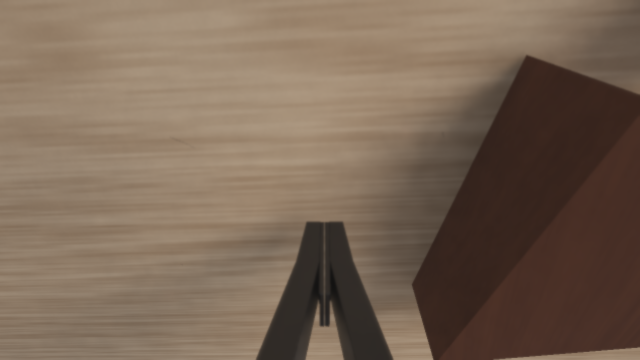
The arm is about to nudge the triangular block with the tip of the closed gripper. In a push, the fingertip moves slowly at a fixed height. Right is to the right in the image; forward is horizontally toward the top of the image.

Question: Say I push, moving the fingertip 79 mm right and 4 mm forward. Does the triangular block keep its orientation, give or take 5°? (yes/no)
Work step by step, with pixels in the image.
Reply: The push goes from (324, 238) to (568, 233).
In the image, it goes mostly right.
The center of mass is at (521, 261). Projected to the push's height, it's at (516, 254).
The push's line passes above the center of mass.
Pushing right, above the center of mass, turns it clockwise.
Answer: no

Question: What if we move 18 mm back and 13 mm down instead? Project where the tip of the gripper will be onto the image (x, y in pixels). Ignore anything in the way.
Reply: (325, 244)

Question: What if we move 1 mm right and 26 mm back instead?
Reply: (327, 284)
